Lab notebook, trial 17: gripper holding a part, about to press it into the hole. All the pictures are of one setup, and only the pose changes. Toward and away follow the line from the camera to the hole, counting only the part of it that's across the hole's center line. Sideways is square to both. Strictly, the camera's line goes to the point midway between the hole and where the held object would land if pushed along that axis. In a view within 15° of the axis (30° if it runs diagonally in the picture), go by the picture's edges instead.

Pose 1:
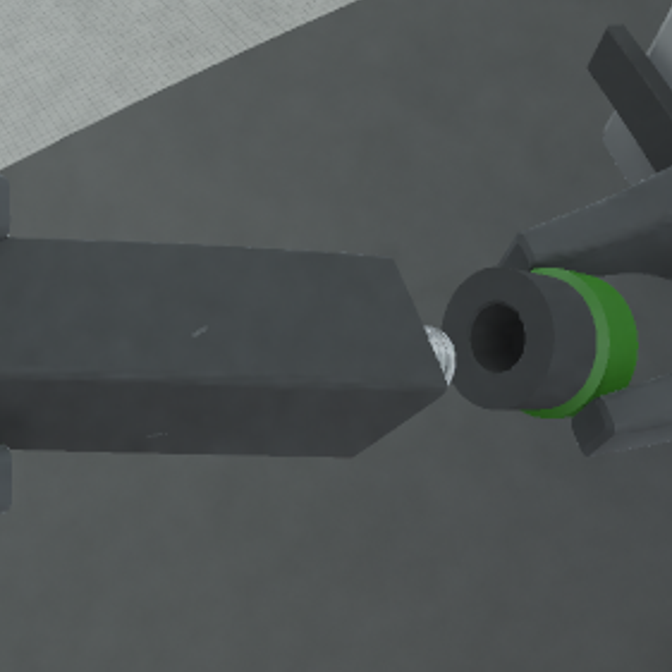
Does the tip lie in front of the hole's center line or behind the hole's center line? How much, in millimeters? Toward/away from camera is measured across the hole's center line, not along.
1.2 mm behind

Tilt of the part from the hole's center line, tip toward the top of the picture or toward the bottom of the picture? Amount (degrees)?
0 deg

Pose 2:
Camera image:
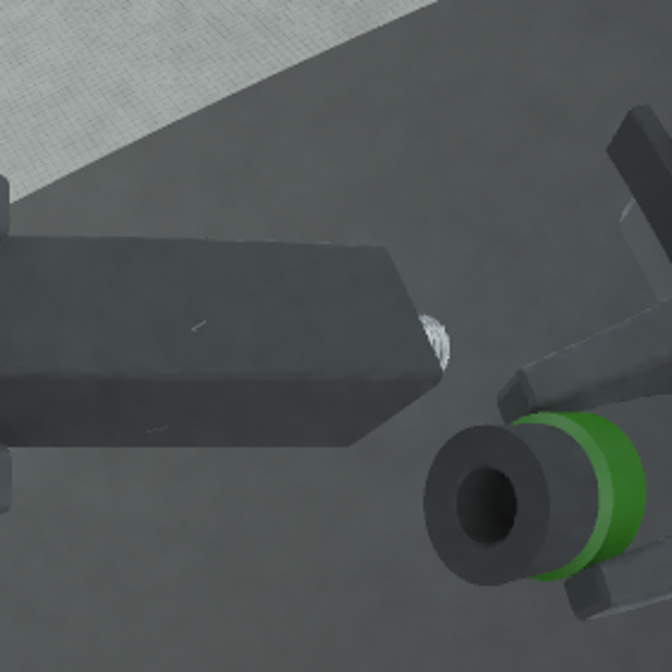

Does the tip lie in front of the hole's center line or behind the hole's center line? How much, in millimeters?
9.8 mm behind

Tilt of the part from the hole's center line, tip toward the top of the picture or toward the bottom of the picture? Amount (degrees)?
1 deg up

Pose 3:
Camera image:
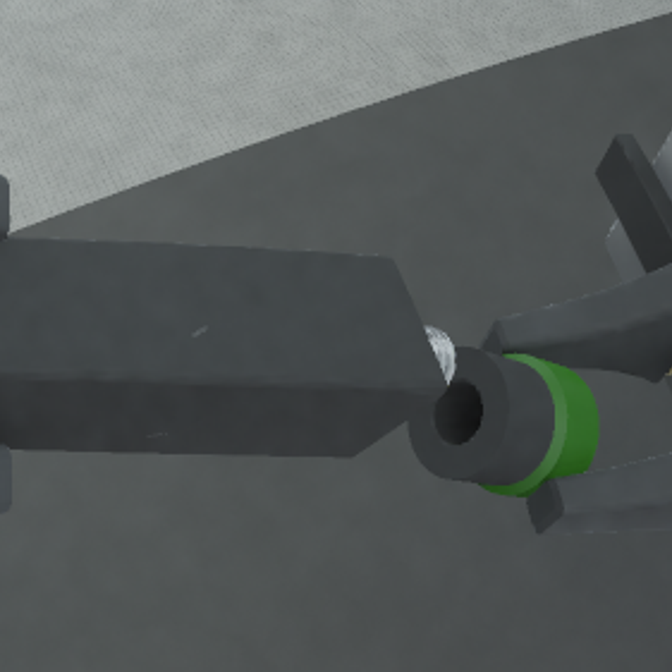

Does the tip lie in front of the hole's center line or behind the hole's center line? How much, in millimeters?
8.8 mm in front

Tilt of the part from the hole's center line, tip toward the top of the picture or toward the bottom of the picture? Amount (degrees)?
7 deg up

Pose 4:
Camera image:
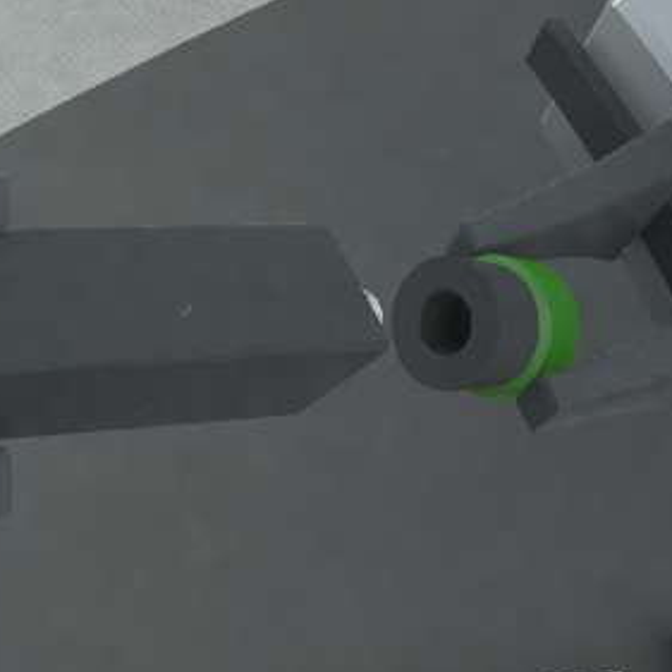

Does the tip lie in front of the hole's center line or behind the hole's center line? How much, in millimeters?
4.8 mm behind

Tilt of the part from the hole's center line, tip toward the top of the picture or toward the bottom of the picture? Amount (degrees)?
2 deg up

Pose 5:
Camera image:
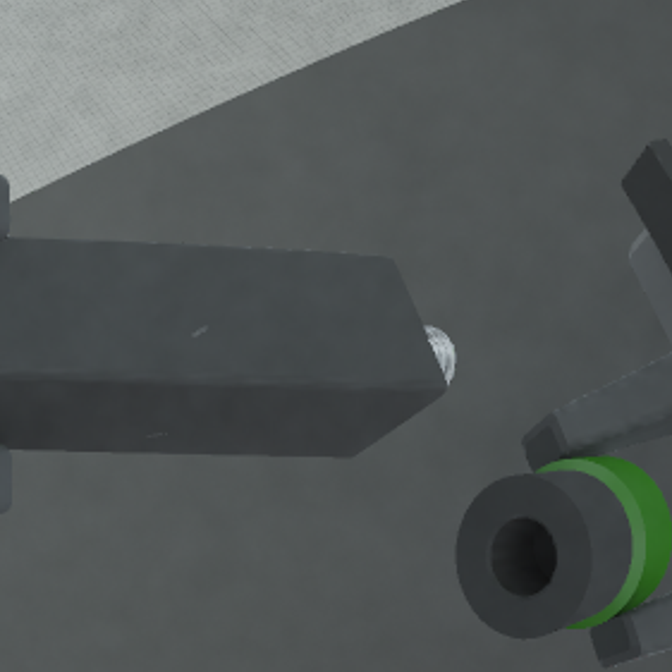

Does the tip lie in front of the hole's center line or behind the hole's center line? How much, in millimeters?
13.4 mm behind

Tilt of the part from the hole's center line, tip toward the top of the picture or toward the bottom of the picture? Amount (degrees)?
0 deg

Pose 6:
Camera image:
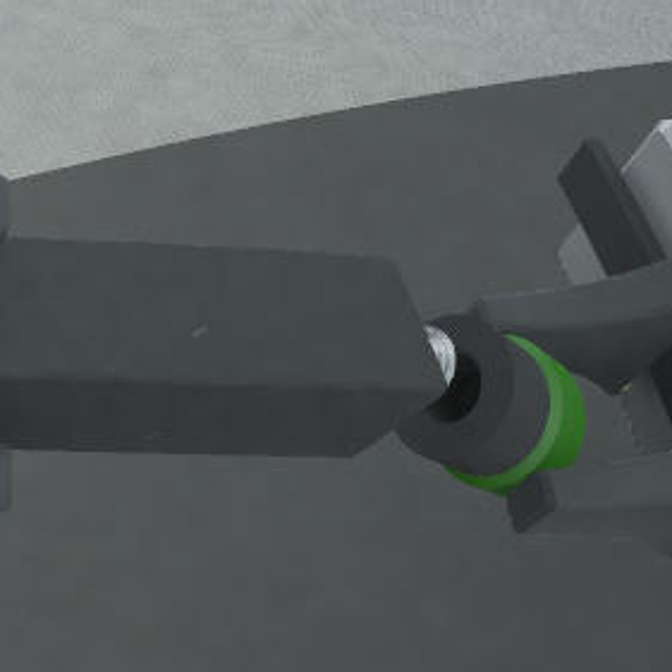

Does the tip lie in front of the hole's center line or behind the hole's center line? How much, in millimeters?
1.4 mm behind

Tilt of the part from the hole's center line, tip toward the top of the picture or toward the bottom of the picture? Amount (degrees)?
15 deg up

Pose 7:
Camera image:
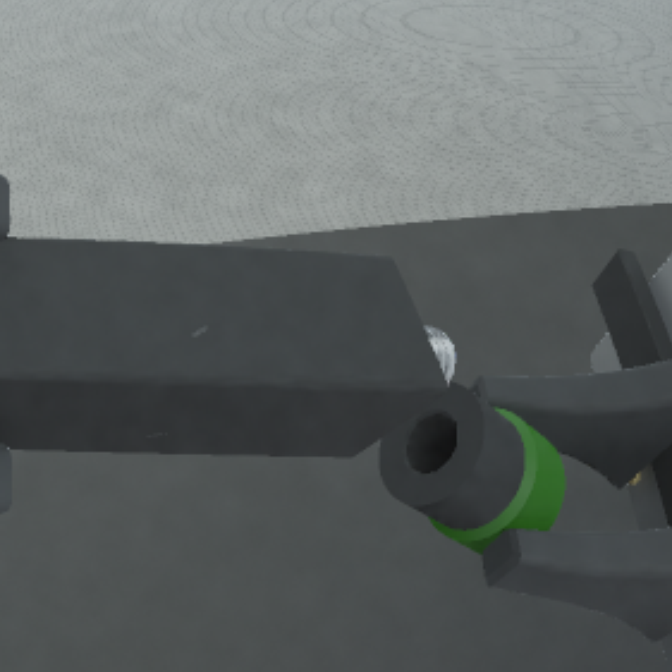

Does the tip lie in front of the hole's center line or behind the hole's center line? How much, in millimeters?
9.7 mm in front

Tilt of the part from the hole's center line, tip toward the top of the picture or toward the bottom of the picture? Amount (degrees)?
20 deg up
